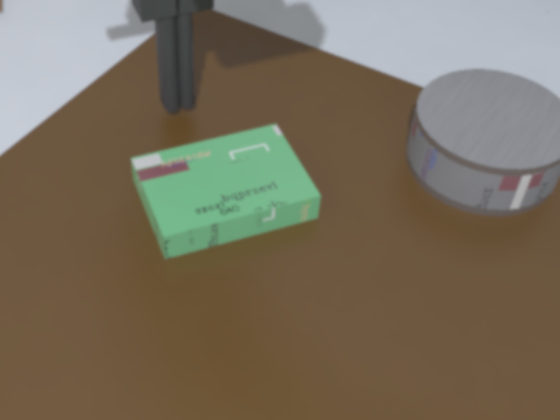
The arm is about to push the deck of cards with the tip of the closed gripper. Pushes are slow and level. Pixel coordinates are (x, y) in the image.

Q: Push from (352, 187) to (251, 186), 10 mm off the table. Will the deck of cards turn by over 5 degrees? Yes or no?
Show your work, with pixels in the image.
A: In the image, it goes mostly left.
The center of mass is at (223, 187).
The push's line passes through the center of mass.
Pushing left, through the center of mass, slides it with almost no turn.
Answer: No
